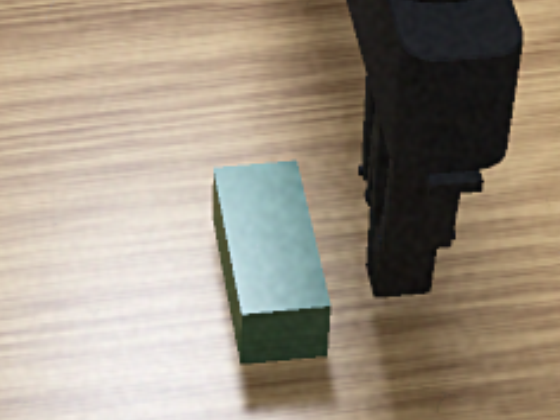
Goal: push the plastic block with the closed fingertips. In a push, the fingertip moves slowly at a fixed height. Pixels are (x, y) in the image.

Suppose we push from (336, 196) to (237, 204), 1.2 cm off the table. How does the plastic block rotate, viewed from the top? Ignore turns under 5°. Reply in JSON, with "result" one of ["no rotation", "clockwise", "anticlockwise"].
{"result": "anticlockwise"}
